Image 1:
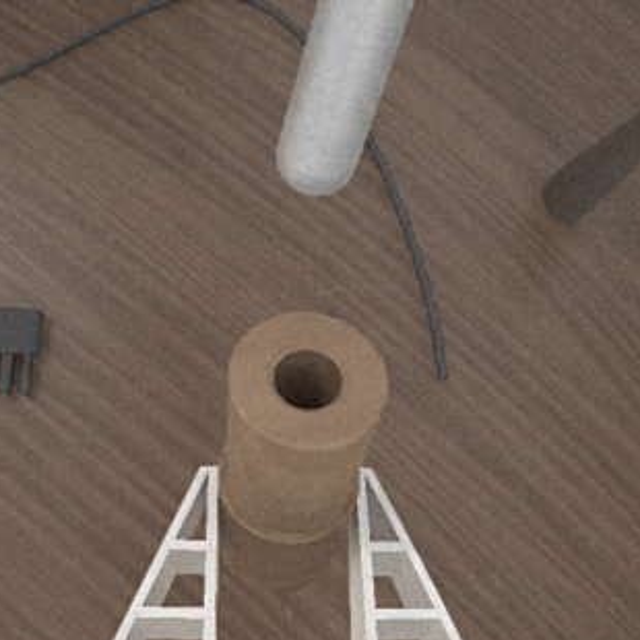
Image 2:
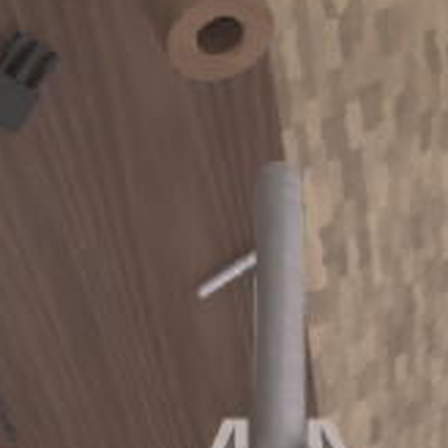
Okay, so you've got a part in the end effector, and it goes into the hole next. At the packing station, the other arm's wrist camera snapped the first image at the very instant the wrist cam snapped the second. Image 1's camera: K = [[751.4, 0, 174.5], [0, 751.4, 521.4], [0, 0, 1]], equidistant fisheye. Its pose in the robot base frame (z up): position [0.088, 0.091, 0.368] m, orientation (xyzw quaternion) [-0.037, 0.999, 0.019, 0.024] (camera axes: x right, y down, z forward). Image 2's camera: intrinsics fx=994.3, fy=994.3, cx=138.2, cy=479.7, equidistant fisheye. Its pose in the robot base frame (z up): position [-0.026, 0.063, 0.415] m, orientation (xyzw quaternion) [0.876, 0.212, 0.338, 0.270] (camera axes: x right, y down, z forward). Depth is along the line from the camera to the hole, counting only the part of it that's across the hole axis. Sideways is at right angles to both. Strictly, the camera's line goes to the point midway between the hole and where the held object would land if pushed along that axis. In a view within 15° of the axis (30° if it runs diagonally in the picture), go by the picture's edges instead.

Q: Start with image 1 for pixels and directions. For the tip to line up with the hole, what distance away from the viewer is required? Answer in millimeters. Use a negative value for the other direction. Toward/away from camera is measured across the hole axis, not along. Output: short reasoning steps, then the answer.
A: Image 1: tip at (306, 189), hole at (308, 375)
Image 2: tip at (278, 167), hole at (221, 38)
Let g be the gap along the axis, d the offset away from image 1's camera, and s the offset to the right in image 1
s ≈ -3.0 mm
In image 1 it looks 16.5 mm out along the axis: 0.52 g + 0.85 d + 0.03 s = 16.5
In image 2 it looks -1.7 mm across the axis (right is positive): -0.98 d - 0.21 s = -1.7
Solving: g = 28.0 mm, d = 2.4 mm
Final answer: -2.4
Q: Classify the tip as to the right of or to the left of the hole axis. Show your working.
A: Tip at (306, 189), hole at (308, 375)
Gap along the axis ≈ 28.0 mm
Pushed straight in, it lands at (286, 354)
Its miss has a component of 25.1 px to the left
Scale that way ≈ 8.42 px/mm
Offset = 25.1 / 8.42 = 3.0 mm
Final answer: Left
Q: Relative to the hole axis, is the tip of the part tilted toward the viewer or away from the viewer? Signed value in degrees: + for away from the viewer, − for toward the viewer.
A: -18
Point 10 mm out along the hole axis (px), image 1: (317, 328)
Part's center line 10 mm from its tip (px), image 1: (337, 90)
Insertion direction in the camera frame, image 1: [0.06, 0.33, 0.94]
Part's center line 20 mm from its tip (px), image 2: (279, 272)
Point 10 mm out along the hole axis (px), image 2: (241, 75)
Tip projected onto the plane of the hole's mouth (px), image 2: (219, 56)
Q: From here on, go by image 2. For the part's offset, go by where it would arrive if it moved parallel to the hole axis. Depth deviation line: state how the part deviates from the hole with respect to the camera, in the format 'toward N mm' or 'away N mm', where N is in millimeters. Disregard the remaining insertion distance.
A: away 3.4 mm
